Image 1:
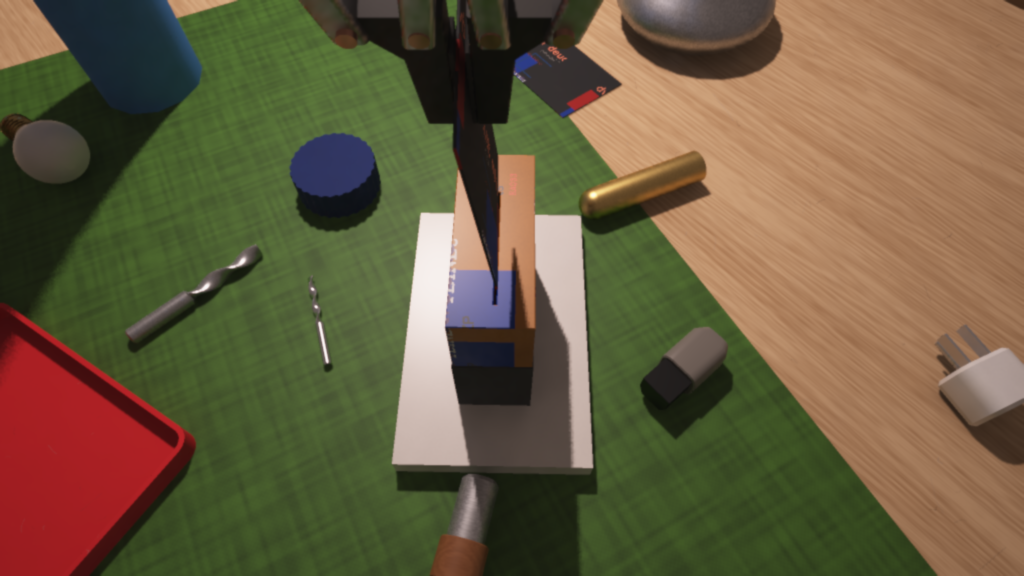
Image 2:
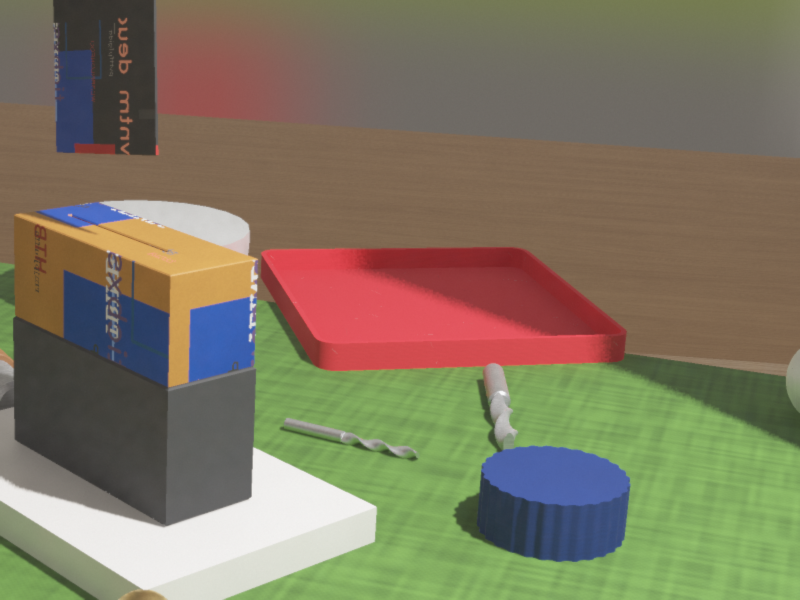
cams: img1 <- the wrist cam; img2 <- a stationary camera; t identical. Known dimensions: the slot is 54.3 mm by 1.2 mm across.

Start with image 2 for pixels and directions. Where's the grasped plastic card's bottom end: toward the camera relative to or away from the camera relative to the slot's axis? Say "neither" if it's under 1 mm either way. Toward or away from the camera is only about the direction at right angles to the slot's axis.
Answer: away
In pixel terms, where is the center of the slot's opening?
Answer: (117, 232)
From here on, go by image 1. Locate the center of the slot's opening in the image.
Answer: (496, 245)
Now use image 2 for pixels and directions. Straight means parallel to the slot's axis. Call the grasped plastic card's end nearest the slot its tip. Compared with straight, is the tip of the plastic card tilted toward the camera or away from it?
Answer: The tip is tilted 11° toward the camera.
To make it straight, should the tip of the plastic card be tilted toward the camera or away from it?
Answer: The tip should be tilted 11° away from the camera.
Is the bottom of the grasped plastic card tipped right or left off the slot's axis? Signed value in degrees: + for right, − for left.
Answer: 1
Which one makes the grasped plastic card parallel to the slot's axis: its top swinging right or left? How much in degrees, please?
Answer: 1 degree right
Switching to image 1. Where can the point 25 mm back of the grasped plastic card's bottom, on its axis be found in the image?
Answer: (488, 184)
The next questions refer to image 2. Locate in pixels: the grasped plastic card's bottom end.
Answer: (105, 154)
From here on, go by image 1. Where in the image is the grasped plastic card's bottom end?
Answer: (497, 220)
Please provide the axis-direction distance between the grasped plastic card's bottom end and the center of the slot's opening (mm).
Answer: 24.8
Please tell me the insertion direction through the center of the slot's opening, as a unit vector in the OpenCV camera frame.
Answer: [0.00, 0.51, 0.86]
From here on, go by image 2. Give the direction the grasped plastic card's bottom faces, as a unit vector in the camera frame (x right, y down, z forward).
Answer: [0.00, 0.99, 0.11]
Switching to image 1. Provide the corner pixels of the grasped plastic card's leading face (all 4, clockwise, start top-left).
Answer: (496, 159), (498, 159), (498, 285), (495, 285)
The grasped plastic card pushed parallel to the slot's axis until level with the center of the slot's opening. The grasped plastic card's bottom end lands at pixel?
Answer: (498, 257)
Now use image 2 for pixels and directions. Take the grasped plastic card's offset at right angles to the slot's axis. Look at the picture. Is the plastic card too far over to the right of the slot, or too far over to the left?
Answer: left
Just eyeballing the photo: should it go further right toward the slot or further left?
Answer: It should go further right.
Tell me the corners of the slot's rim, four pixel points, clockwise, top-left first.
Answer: (70, 215), (73, 215), (167, 250), (164, 250)
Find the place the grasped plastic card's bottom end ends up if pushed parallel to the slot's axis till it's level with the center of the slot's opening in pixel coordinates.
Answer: (105, 228)
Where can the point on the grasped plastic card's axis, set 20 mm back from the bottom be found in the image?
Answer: (104, 91)
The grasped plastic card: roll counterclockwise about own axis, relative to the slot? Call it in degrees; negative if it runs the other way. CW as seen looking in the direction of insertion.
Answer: 1
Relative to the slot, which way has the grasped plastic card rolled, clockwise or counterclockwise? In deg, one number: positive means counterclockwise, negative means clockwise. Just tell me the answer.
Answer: 1
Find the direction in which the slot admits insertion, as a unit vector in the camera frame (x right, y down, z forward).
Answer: [-0.06, 0.96, 0.29]
